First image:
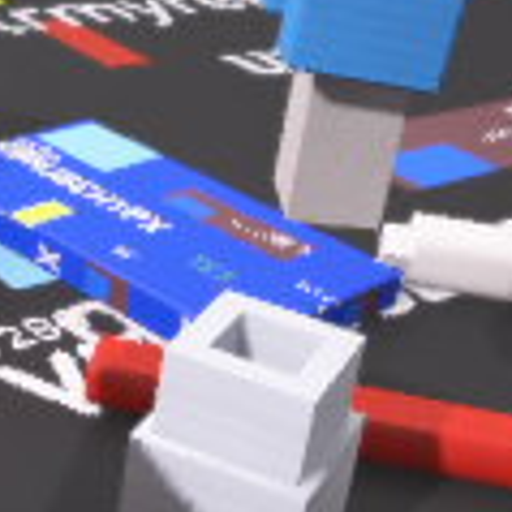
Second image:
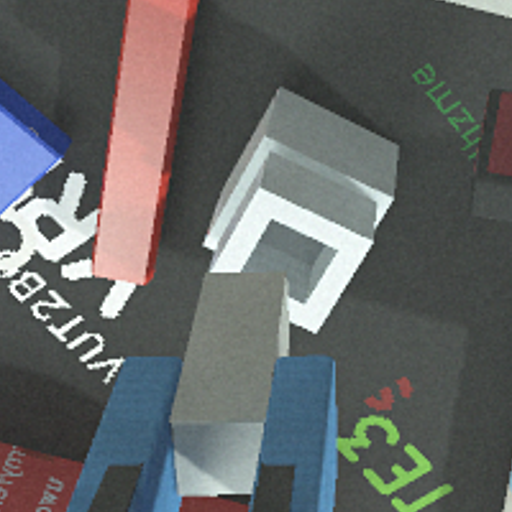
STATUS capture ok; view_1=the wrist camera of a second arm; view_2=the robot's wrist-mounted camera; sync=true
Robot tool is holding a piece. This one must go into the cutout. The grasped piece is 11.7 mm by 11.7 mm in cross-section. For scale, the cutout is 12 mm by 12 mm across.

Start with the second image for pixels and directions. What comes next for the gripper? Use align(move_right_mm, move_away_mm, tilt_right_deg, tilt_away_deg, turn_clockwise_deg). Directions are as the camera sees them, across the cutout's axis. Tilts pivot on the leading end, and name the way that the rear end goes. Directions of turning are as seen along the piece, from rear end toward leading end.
align(4.4, 3.5, -3, 0, 28)
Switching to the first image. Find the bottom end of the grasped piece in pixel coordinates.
(324, 205)
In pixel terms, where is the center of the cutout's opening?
(268, 342)
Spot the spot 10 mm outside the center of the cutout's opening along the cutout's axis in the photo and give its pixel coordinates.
(281, 273)
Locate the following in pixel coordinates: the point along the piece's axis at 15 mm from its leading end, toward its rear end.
(348, 95)
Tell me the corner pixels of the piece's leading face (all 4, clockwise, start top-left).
(273, 179), (361, 189), (377, 231), (284, 222)
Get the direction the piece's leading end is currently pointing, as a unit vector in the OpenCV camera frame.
[-0.15, 0.88, 0.46]
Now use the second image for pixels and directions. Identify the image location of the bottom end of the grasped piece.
(248, 304)
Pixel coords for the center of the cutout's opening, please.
(288, 262)
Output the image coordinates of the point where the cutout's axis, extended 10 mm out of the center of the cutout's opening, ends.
(280, 297)
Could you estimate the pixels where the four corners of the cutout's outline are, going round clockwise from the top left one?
(271, 218), (338, 250), (305, 304), (238, 274)
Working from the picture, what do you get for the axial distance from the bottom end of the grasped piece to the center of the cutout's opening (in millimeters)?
18.5 mm
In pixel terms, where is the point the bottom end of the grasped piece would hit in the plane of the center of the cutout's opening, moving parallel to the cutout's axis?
(266, 238)
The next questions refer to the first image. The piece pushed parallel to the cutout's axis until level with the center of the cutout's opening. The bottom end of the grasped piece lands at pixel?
(298, 332)
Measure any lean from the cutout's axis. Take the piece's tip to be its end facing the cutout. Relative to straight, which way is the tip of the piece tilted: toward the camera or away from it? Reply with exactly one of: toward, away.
away
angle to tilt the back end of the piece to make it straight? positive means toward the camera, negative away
-2.8°
